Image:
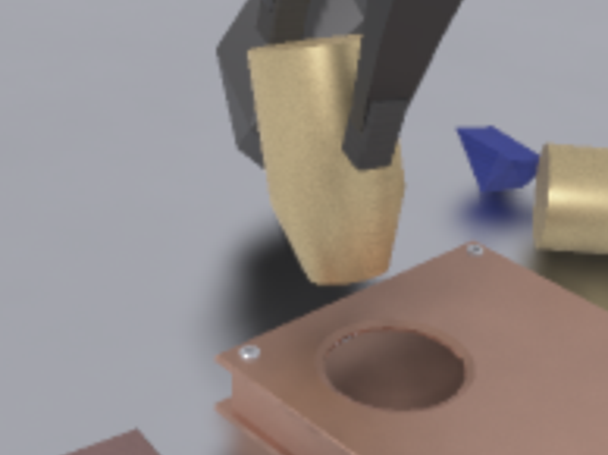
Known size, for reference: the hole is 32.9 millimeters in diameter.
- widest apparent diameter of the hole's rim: 143 px
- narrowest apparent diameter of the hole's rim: 82 px
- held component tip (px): (349, 272)
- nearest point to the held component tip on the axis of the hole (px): (399, 320)
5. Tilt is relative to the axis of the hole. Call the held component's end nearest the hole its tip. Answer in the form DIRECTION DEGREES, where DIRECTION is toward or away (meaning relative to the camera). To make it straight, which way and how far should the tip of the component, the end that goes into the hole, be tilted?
away 16
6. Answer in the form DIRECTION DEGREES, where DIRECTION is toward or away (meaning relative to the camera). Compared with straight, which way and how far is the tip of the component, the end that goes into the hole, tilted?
toward 16
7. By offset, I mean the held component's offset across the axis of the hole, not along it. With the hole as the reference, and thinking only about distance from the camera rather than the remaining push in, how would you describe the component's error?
Further from the camera than the target
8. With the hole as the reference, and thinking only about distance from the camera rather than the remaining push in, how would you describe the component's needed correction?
Closer to the camera
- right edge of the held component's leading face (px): (389, 268)
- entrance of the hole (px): (395, 363)
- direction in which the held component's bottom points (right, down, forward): [0.11, 0.97, 0.23]
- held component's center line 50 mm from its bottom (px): (320, 62)
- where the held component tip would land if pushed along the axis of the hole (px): (346, 313)
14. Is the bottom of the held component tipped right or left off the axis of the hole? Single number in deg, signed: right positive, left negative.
12
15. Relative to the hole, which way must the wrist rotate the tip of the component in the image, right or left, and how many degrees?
Left, 12 degrees
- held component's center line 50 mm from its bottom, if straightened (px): (362, 76)
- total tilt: 20°
